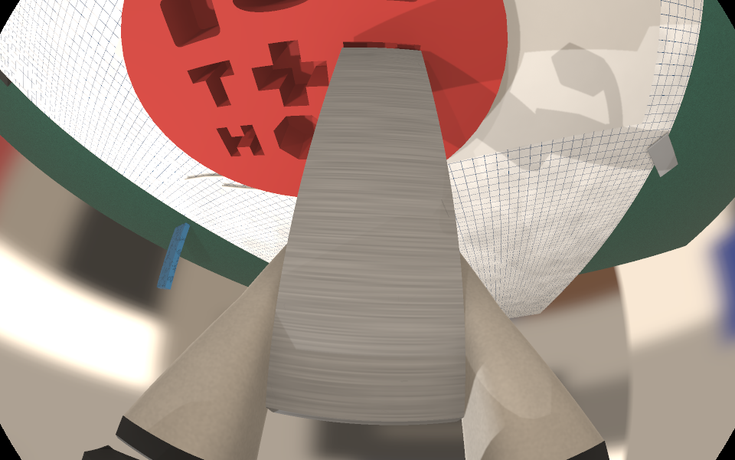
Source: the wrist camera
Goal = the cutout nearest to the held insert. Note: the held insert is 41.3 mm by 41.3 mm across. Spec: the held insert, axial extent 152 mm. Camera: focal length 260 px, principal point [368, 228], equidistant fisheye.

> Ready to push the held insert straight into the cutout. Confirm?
Yes. It's lined up and straight, so guide it straight in.
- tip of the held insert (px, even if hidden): [380, 79]
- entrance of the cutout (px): [380, 74]
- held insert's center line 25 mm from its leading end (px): [379, 102]
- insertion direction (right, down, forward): [0.06, -0.88, 0.47]
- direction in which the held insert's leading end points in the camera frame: [0.05, -0.88, 0.47]
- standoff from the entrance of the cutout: 6.8 mm
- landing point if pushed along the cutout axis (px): [380, 73]
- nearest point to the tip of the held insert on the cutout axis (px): [380, 79]
